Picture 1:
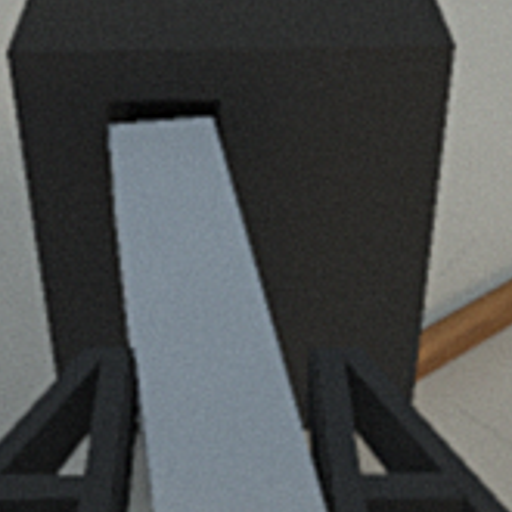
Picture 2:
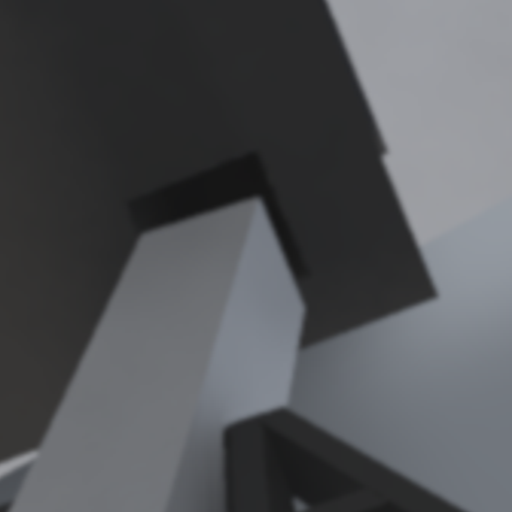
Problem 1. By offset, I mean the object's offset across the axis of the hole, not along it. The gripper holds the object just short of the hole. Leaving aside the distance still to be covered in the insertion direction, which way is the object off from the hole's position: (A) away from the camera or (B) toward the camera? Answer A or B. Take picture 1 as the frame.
B

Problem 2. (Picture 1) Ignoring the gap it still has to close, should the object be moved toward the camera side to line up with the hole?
No

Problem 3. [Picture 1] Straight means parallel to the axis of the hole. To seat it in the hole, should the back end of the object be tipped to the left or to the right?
left

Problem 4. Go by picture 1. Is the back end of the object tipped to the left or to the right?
right

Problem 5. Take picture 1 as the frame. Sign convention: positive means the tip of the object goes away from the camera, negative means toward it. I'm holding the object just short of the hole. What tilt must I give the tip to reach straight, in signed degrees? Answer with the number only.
-2
